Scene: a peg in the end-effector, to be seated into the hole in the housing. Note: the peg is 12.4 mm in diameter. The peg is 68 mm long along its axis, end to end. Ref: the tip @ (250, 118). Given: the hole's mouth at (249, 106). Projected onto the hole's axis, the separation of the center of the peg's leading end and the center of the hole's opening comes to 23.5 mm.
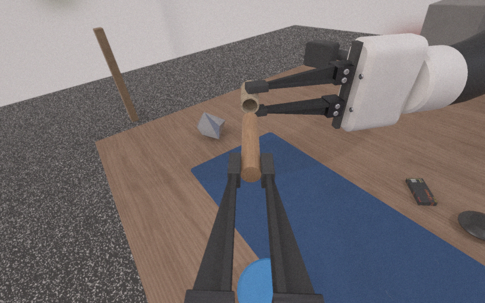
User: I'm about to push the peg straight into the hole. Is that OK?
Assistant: Yes. It's lined up and straight, so push it straight in.
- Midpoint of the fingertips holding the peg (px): (250, 160)
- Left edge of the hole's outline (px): (242, 106)
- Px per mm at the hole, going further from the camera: 1.0
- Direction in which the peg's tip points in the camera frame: [0.04, -0.59, 0.80]
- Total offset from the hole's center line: 0 mm
